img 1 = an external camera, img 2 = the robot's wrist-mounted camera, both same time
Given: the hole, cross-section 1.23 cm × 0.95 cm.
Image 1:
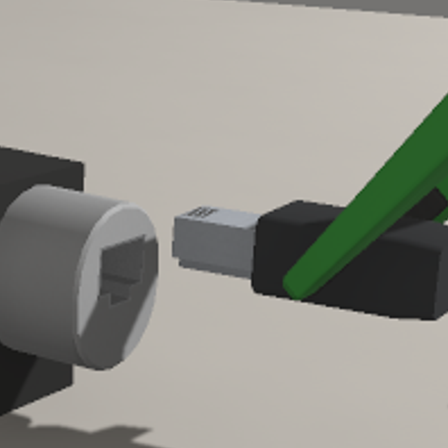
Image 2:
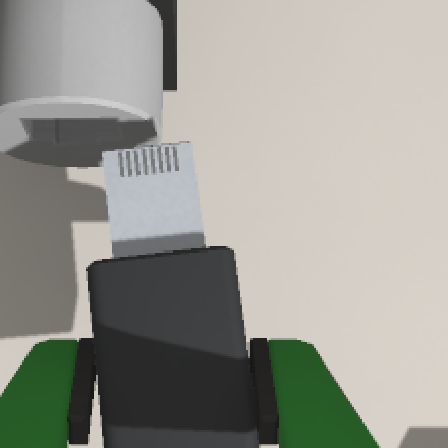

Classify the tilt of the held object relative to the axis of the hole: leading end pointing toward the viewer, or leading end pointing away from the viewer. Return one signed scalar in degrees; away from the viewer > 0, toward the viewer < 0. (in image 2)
+1
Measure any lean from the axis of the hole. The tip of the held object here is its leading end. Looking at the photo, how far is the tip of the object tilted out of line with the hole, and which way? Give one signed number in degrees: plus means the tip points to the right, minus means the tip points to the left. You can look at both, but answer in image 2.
-7°
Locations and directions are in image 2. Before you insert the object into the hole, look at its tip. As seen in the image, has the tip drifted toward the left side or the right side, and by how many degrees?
The left side, 7 degrees
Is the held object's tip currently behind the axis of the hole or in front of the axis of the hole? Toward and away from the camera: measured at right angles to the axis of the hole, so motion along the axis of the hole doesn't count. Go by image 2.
in front
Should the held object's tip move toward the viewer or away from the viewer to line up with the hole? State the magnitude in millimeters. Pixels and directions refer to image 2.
away, 5.8 mm
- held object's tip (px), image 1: (187, 230)
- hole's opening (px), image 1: (121, 266)
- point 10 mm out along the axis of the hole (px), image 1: (175, 278)
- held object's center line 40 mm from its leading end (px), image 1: (424, 270)
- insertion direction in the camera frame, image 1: [-0.86, -0.20, 0.47]
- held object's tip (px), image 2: (147, 153)
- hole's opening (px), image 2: (72, 128)
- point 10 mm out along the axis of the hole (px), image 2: (71, 198)
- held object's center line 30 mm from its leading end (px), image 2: (173, 380)
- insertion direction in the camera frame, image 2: [0.00, -0.97, 0.25]
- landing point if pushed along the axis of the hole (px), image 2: (147, 114)
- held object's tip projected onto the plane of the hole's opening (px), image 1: (158, 224)
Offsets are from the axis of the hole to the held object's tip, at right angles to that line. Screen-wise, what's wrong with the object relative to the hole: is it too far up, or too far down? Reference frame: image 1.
It's too far up on the screen.
